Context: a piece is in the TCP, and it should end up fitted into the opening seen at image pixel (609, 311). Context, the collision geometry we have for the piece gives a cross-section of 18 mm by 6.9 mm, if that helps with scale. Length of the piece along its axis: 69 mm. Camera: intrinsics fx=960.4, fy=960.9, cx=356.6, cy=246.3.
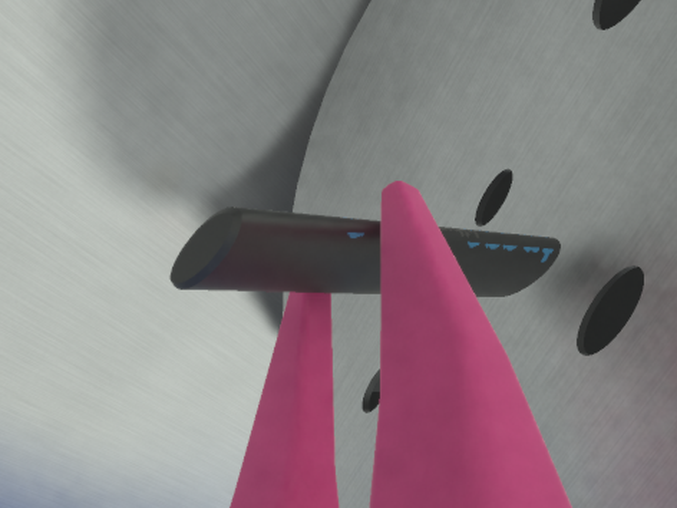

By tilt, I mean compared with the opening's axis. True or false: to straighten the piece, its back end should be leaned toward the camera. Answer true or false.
false
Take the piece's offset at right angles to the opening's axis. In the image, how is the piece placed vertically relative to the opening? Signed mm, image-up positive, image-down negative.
+6 mm
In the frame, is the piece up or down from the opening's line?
It's up from the line in the frame.
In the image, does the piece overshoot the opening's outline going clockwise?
Yes.
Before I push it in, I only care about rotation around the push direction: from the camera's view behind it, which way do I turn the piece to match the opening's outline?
Counterclockwise
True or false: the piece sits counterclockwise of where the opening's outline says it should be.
False.
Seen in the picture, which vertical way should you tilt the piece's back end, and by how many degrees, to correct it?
Up, 2°
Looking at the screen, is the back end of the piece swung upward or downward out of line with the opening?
downward
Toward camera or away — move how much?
14 mm toward the camera.
